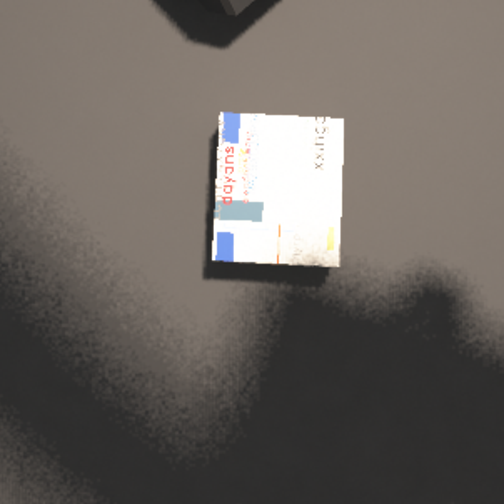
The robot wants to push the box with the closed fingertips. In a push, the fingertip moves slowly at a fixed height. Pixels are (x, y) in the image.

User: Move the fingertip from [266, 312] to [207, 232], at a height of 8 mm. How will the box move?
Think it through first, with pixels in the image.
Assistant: In the image, it goes mostly up.
The center of mass is at [276, 191].
The push's line passes left of the center of mass.
Pushing up, left of the center of mass, turns it clockwise.
Answer: It slides, and turns clockwise by about 25° (seen from above).
